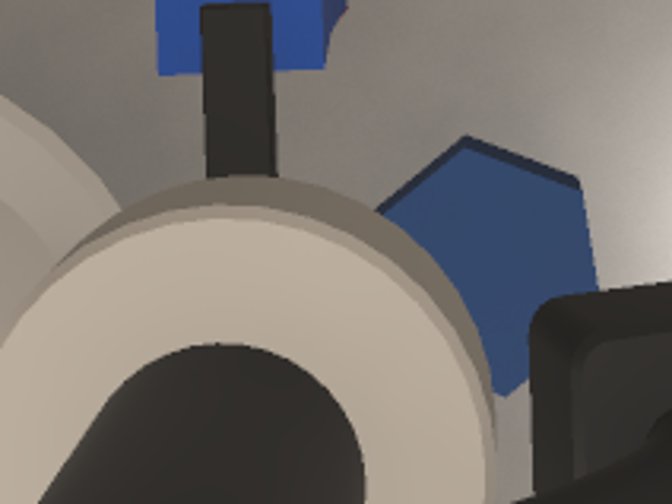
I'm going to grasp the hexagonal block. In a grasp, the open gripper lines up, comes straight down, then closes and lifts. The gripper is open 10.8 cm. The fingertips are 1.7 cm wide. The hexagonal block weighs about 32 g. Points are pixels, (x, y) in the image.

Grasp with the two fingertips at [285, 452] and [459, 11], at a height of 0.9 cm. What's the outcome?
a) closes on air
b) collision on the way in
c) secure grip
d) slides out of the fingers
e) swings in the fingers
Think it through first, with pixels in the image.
Way in: clear.
The fingers overlap it by 0.8 cm from their tips.
They meet a corner or a slope.
That's too steep for friction to hold.
Answer: d
